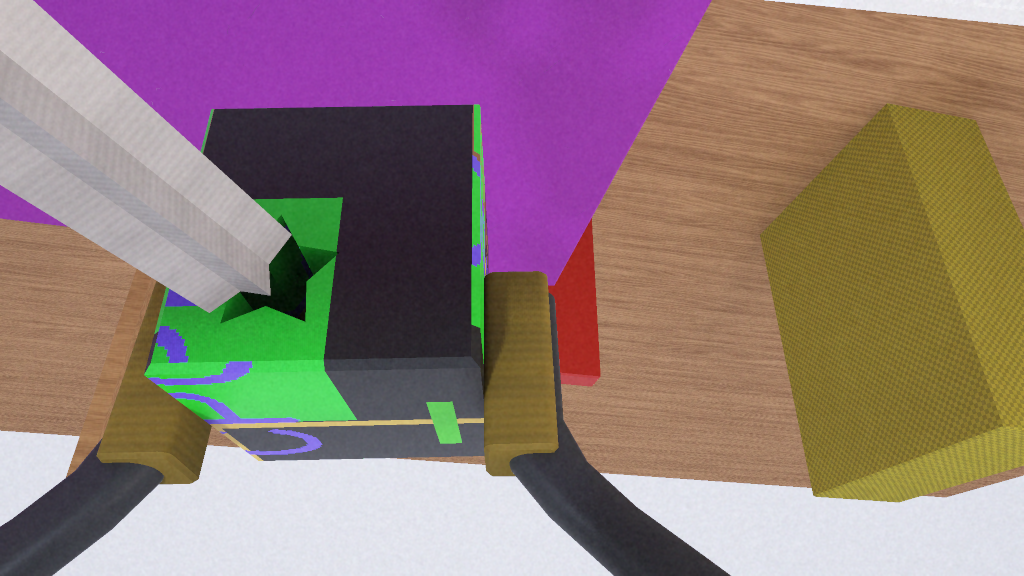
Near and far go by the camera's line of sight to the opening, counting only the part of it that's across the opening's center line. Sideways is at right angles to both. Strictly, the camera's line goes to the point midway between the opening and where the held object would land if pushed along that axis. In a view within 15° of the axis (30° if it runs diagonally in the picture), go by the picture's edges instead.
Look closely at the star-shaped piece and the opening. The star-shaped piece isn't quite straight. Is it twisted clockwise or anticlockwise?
anticlockwise

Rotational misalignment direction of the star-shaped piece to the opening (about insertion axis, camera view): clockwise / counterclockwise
counterclockwise

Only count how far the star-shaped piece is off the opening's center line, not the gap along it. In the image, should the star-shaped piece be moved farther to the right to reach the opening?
Yes

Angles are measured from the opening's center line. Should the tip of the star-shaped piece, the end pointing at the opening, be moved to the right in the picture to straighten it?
No
